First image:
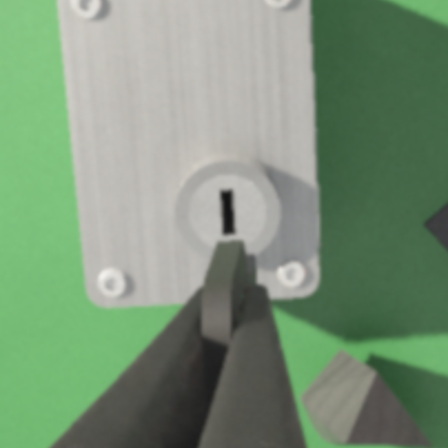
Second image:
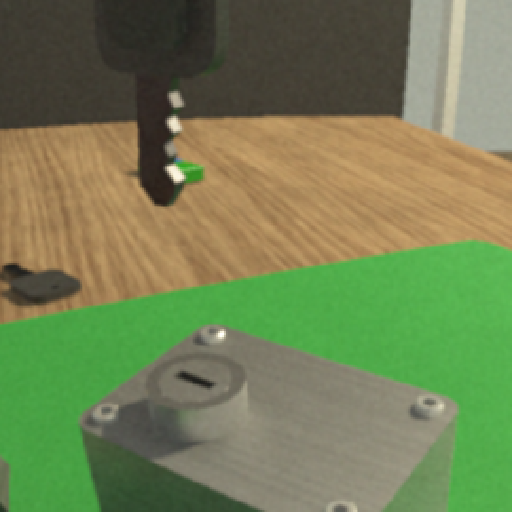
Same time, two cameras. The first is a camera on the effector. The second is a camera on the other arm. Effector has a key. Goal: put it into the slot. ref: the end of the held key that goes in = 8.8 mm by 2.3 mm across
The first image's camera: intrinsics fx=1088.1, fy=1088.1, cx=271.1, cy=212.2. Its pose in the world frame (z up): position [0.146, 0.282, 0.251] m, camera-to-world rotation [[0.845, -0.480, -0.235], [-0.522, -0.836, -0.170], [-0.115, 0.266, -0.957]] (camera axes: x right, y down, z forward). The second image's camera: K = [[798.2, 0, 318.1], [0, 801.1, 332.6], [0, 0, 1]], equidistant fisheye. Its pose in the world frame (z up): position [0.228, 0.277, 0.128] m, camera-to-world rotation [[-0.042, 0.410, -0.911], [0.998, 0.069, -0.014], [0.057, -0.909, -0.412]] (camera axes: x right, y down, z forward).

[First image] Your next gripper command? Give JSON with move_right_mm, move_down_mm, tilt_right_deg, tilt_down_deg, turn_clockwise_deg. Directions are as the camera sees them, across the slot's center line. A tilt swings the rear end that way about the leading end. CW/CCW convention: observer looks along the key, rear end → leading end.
{"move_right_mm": -4.0, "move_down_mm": 1.1, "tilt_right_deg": 4, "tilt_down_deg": 0, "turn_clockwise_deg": 0}
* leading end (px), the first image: (249, 270)
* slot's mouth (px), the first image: (227, 212)
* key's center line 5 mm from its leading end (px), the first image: (247, 280)
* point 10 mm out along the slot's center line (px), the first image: (226, 226)
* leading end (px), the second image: (163, 204)
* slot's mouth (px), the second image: (195, 380)
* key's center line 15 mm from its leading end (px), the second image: (160, 119)
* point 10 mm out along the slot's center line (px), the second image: (190, 337)
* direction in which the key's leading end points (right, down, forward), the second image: [-0.03, 0.88, 0.47]
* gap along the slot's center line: 39.0 mm
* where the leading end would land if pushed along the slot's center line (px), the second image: (185, 391)
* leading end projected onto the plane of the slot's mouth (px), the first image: (248, 206)
